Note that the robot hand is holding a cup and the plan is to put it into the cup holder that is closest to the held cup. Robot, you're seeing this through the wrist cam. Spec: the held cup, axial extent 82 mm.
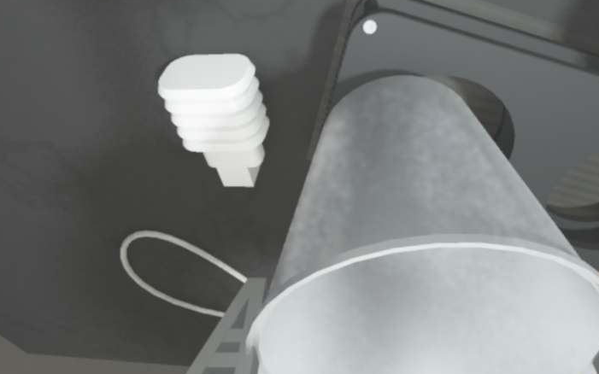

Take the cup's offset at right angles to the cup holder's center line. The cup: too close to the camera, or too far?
Too close

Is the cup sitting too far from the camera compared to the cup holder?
No

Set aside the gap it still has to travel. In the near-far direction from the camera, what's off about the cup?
It's too near the camera.

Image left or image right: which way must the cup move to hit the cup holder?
Image right

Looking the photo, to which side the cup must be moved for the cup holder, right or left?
Right

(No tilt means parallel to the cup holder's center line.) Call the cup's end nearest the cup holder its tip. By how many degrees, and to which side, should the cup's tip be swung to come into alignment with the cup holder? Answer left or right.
4 degrees, right
